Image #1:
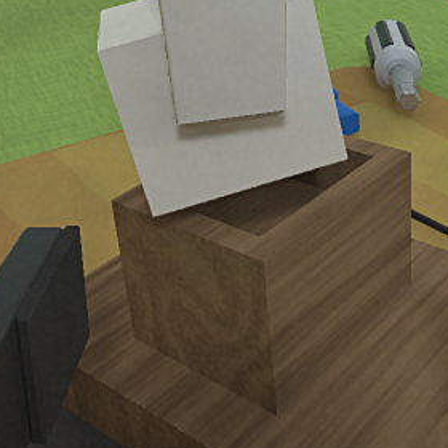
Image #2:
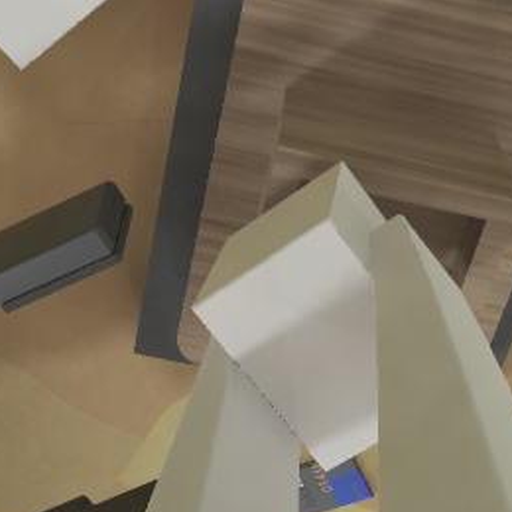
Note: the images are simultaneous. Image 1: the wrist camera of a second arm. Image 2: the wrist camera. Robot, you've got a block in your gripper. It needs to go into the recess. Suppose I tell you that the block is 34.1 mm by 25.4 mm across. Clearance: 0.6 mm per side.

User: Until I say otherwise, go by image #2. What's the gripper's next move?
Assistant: Tilt the block's tail end 4 degrees to the right and 9 degrees further from the camera, pivoting on its leading end. Twist it 40 degrees anticlockwise, as seen from its tail end. Move the block 0.67 cm to the right and 0.16 cm further from the camera. Then guide it straight in.
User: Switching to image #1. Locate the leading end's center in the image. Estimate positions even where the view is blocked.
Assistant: [241, 158]
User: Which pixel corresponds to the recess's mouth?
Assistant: [266, 175]
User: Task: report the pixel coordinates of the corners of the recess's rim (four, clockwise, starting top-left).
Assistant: [151, 195], [271, 128], [374, 156], [259, 237]
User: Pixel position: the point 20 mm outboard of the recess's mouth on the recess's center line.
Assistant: [258, 78]
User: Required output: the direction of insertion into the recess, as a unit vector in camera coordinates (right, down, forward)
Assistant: [0.06, 0.92, 0.39]
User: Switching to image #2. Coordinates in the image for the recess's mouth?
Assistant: [375, 260]
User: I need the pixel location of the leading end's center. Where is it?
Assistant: [340, 272]
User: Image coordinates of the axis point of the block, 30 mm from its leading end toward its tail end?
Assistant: [327, 350]
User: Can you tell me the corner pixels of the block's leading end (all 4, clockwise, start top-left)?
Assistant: [228, 237], [342, 159], [451, 308], [338, 376]
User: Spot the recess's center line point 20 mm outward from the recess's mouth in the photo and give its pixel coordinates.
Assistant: [380, 320]
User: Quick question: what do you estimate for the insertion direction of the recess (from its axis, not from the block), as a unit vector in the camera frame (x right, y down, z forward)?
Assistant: [0.00, -0.46, 0.89]
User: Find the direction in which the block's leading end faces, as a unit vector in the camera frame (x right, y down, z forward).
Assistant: [0.07, -0.33, 0.94]
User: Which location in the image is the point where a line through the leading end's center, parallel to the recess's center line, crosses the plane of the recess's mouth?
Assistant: [340, 254]
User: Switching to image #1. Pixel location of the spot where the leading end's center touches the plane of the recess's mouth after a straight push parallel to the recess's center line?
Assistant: [244, 190]
